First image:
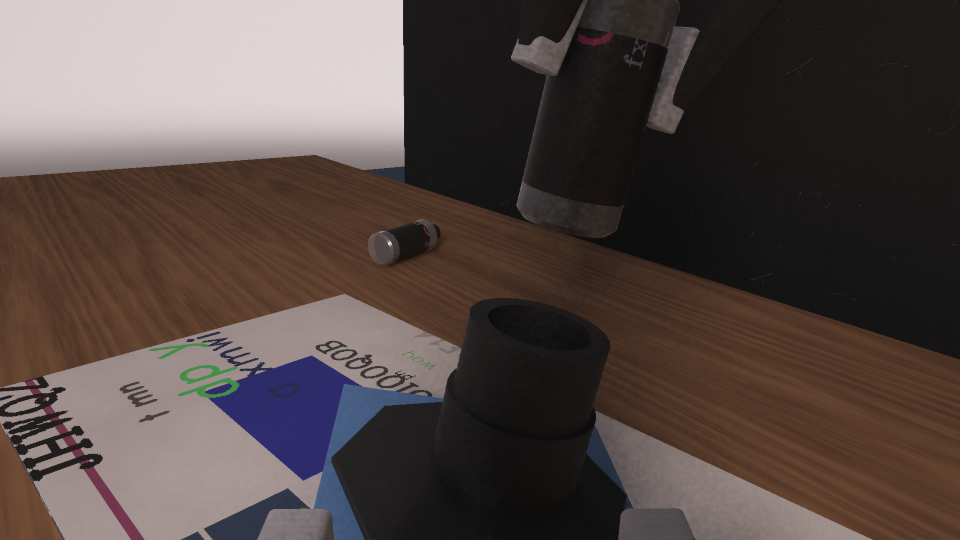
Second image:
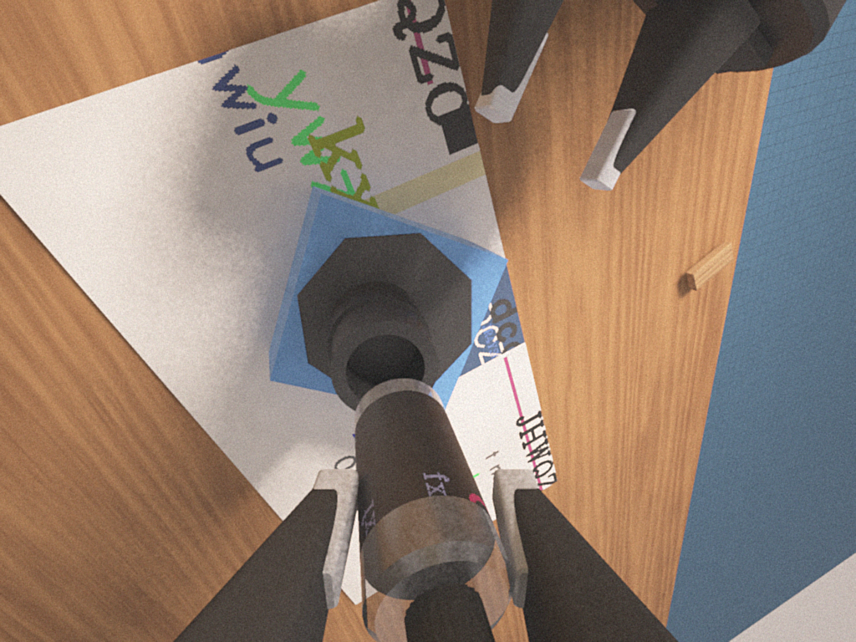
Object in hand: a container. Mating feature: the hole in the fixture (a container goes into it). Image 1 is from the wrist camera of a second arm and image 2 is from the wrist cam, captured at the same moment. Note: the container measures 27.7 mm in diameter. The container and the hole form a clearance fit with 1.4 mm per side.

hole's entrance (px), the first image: x=539, y=326
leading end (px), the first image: x=564, y=223
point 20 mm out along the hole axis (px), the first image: x=556, y=261
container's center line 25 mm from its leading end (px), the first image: x=588, y=132
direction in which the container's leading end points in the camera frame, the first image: [-0.21, 0.93, 0.30]
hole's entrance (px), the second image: x=386, y=371
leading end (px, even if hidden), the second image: x=399, y=414
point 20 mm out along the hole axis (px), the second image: x=391, y=398
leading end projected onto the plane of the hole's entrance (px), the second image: x=388, y=369
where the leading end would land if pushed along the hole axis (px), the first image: x=537, y=327
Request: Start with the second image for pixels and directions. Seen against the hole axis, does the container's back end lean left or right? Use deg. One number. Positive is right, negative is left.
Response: 0.0
